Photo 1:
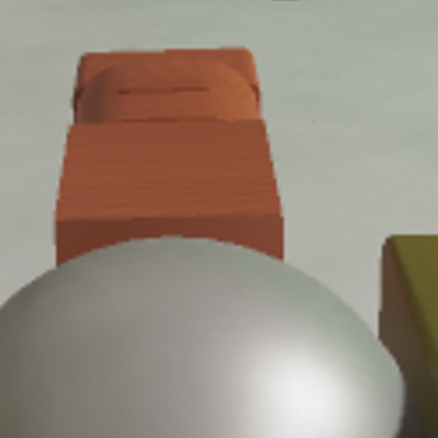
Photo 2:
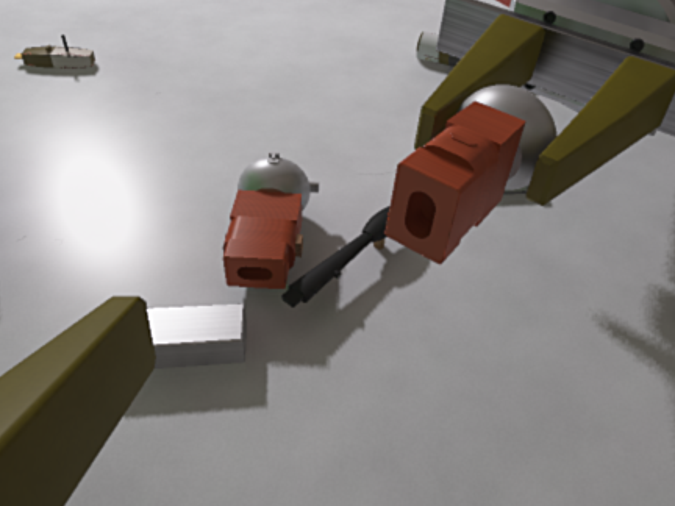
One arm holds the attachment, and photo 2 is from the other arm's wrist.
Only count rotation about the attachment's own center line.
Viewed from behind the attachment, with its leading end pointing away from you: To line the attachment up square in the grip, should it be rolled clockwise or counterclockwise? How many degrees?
clockwise, 1°

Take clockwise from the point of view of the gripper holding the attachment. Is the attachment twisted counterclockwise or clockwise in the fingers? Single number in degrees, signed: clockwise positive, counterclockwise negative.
-1
